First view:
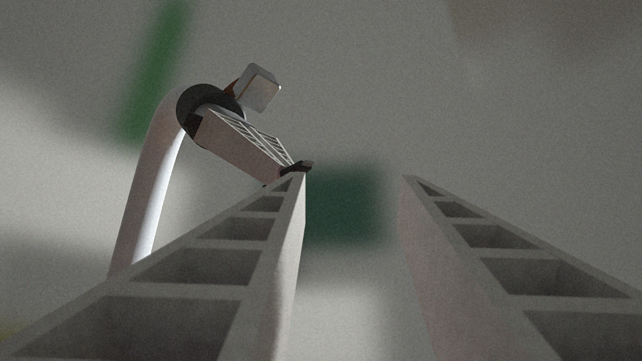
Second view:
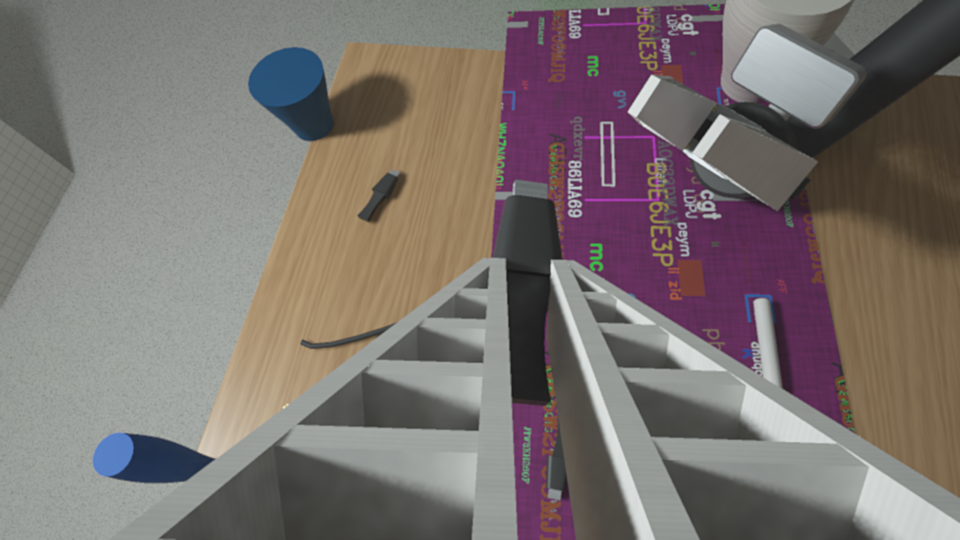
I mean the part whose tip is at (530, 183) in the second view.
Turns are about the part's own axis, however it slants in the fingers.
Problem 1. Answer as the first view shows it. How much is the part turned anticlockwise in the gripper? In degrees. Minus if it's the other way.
9

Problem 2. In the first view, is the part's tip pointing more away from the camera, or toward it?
Toward

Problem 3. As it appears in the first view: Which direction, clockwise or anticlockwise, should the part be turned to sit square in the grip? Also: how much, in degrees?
Clockwise, 9°

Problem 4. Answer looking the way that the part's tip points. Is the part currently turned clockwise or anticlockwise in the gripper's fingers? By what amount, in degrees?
Clockwise, 9°

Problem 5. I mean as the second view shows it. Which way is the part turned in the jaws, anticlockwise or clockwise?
Clockwise
